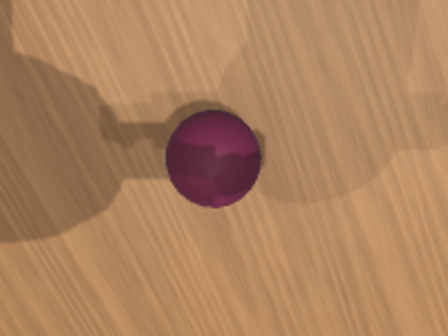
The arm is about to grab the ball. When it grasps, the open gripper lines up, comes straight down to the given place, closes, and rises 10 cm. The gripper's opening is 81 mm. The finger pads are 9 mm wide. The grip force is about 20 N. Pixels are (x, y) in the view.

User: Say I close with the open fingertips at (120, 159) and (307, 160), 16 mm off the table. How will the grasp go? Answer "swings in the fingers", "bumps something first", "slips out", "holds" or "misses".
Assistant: holds
